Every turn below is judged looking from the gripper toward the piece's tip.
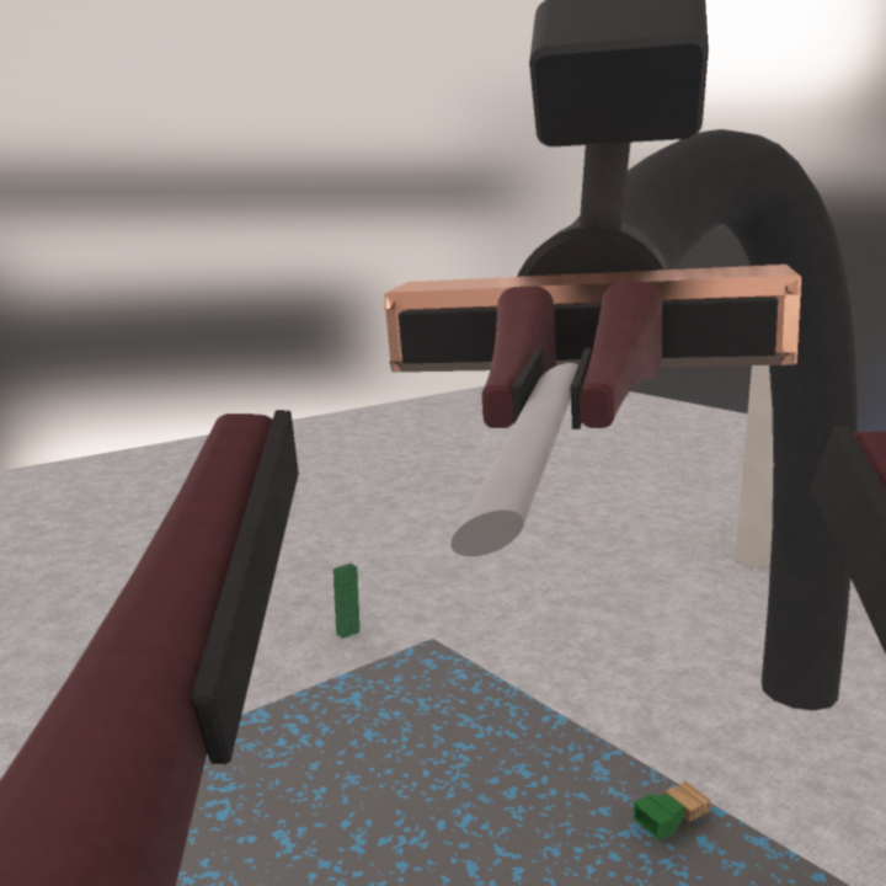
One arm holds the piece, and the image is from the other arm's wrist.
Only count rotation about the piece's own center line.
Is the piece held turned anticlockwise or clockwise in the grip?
clockwise
